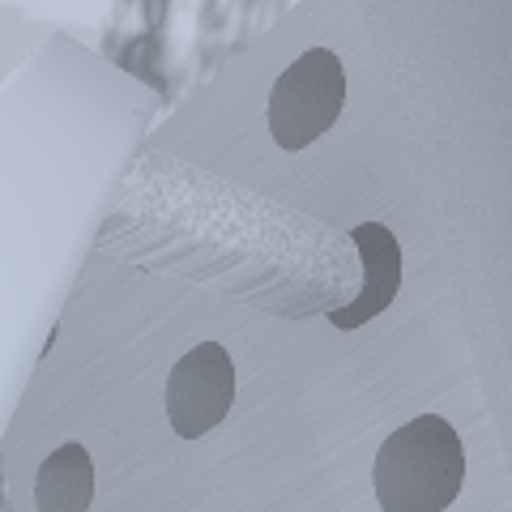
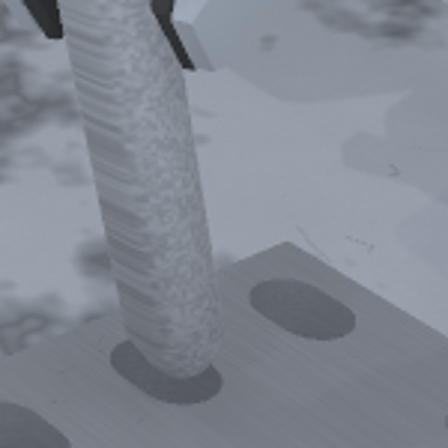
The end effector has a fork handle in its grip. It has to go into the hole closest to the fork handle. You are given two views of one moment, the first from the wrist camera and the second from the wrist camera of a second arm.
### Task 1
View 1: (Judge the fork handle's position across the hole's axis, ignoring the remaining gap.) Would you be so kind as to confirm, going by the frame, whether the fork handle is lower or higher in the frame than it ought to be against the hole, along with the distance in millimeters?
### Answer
Lower, 1.1 mm

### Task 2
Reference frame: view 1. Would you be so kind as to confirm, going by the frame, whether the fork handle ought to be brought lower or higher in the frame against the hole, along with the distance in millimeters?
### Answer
Higher, 1.1 mm

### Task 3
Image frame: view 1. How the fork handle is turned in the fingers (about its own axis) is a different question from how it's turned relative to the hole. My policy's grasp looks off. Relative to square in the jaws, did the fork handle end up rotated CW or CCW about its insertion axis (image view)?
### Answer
CW

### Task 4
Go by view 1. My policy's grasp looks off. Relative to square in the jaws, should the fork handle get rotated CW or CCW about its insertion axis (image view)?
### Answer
CCW

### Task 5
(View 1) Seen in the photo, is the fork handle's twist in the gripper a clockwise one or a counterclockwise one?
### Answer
It's a clockwise twist.

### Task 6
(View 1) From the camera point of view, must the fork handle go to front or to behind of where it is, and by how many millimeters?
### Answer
To front, 1.2 mm

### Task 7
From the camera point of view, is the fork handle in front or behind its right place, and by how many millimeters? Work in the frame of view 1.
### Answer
Behind, 1.2 mm

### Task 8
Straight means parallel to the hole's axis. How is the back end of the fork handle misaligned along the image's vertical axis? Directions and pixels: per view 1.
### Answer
Tilted up

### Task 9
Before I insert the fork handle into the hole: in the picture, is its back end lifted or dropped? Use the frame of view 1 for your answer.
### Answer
Lifted

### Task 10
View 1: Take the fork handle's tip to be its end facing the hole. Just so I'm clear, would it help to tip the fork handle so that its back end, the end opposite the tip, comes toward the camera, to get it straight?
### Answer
No

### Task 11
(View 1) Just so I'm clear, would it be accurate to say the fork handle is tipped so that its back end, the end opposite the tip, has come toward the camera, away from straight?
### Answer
Yes

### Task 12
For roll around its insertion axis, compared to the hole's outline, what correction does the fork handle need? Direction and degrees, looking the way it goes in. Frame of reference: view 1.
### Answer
Counterclockwise 6°

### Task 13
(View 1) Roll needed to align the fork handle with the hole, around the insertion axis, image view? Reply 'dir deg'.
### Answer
ccw 6

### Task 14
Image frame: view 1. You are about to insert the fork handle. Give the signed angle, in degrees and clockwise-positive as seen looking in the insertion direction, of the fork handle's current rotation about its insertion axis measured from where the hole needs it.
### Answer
+6°
